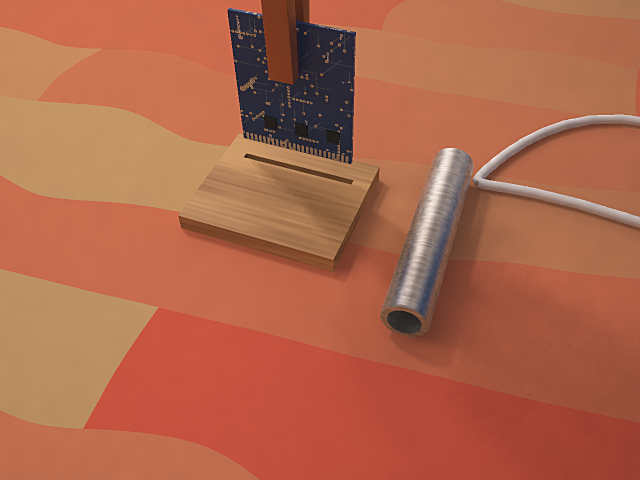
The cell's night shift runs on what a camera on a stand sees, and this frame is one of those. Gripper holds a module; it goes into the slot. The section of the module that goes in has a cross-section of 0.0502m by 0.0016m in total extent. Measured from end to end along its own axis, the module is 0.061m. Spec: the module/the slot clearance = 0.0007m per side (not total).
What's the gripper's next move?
It's lined up and straight, so guide it straight in.
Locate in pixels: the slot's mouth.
[297, 168]
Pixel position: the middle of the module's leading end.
[297, 150]
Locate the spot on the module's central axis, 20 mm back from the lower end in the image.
[295, 112]
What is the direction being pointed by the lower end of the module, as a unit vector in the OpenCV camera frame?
[0.02, 0.67, 0.74]
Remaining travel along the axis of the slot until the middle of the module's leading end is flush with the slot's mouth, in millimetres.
10 mm
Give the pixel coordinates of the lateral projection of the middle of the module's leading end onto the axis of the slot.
[296, 150]
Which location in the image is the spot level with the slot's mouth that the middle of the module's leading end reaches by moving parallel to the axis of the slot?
[298, 167]
